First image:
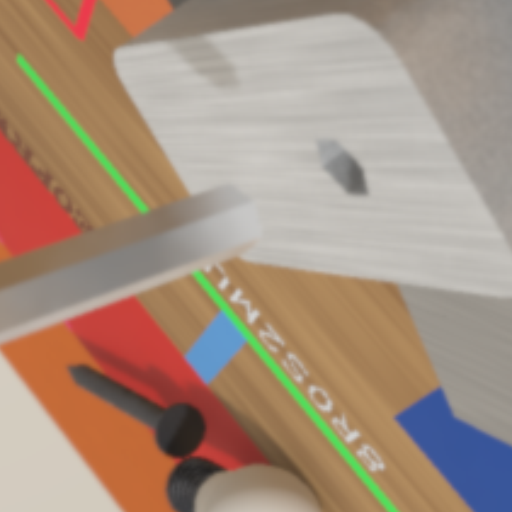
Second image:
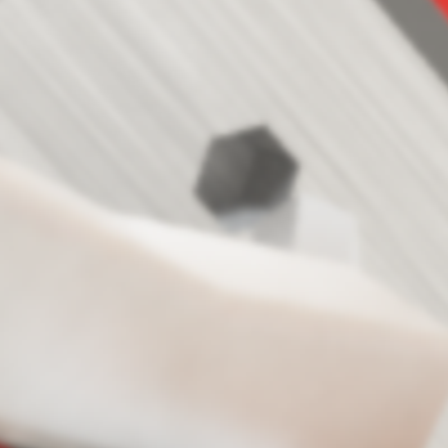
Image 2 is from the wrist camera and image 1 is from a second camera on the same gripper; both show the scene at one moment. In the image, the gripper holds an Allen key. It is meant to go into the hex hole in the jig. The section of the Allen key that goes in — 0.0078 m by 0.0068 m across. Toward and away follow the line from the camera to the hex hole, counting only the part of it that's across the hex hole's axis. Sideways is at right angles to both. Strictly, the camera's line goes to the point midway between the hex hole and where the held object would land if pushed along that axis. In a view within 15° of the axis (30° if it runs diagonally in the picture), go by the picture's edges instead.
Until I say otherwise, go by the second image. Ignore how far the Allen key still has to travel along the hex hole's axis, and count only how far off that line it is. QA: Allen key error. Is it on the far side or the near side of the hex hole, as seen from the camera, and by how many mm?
Far side, 1 mm
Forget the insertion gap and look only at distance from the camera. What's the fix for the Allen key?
Move it toward the camera.
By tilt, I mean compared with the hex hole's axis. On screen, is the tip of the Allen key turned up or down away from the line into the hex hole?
up
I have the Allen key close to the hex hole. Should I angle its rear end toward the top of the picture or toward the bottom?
Top
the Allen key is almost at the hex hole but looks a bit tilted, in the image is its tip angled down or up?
its tip is angled up.
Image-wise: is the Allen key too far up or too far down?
Too far down
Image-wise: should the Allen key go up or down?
Up
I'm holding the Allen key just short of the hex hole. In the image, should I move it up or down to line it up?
up
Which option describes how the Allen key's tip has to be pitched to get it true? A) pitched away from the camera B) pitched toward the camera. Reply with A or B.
B
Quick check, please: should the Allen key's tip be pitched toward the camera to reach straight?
Yes
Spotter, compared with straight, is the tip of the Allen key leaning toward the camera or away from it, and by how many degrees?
Away from the camera, 18°
